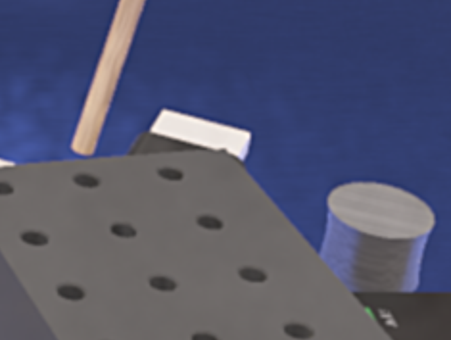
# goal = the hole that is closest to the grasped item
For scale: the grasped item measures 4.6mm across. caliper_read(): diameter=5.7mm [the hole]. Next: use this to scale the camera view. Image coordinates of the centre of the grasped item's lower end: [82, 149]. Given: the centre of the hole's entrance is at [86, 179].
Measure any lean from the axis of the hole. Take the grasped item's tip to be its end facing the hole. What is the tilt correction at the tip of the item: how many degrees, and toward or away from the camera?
7° away from the camera

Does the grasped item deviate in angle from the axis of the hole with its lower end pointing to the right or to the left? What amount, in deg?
Left, 9°

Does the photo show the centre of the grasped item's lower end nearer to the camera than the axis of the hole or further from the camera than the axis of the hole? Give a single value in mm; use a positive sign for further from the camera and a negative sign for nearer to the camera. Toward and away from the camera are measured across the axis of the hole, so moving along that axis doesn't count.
-1.0

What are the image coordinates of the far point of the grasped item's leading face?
[82, 145]

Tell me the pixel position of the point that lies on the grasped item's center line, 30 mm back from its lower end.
[124, 25]

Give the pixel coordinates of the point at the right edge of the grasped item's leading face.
[92, 152]

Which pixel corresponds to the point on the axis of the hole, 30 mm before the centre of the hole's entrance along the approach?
[105, 59]

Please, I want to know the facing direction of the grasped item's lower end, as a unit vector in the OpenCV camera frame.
[-0.25, 0.91, 0.34]

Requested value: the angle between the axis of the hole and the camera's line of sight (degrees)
60°

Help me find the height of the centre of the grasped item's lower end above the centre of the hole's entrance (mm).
7.9 mm

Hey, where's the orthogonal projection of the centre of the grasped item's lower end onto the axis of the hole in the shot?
[91, 148]

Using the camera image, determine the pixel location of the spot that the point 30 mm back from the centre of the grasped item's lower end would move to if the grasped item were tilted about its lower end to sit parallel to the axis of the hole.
[100, 27]

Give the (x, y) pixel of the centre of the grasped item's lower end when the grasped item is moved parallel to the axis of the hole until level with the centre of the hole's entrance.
[77, 180]
